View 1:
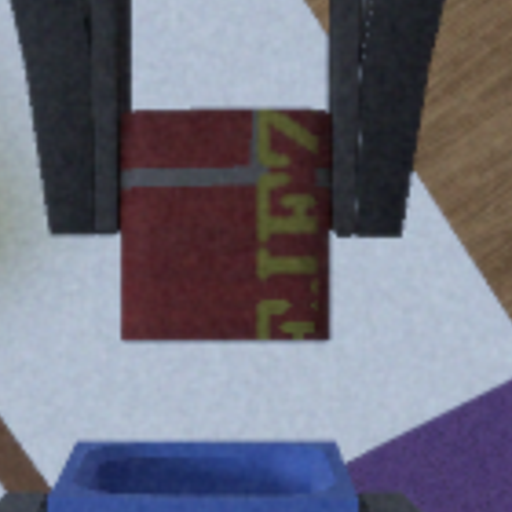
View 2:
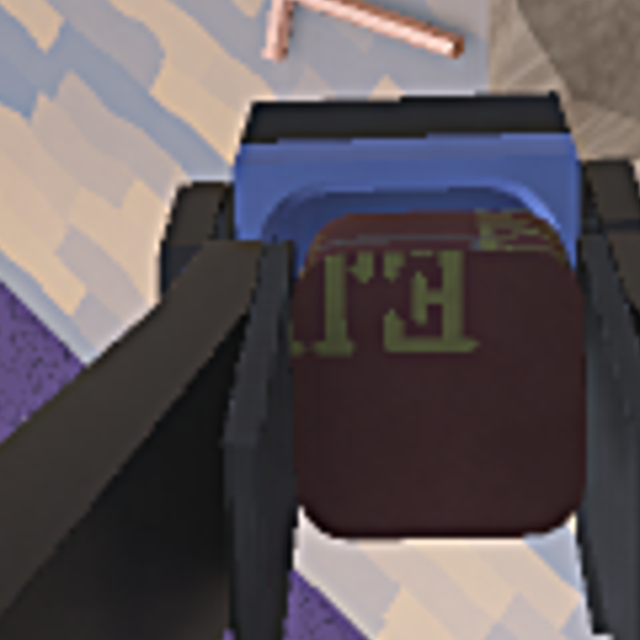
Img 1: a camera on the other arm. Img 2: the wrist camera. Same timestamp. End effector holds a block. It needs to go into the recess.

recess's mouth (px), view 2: (411, 323)
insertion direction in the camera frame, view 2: [-0.04, -0.25, 0.97]
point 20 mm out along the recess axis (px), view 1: (205, 258)
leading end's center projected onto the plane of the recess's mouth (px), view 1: (226, 461)

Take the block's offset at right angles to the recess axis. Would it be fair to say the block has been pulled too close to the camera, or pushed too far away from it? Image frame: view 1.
pushed

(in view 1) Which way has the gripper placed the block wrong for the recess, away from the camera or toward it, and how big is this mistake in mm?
Away from the camera, 3 mm.
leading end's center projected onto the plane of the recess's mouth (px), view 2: (435, 292)

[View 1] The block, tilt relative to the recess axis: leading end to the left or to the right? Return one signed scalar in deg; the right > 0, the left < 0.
0
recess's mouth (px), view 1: (204, 467)
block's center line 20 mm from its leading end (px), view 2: (439, 394)
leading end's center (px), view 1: (226, 341)
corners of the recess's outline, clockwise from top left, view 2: (269, 198), (543, 188), (549, 445), (283, 455)

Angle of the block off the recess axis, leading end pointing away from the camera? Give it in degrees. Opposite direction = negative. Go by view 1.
-8

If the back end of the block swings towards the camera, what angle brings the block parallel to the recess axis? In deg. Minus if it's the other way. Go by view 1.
8
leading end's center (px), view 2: (438, 339)
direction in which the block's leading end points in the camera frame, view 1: [0.00, 1.00, 0.10]
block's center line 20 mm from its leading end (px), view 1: (227, 131)
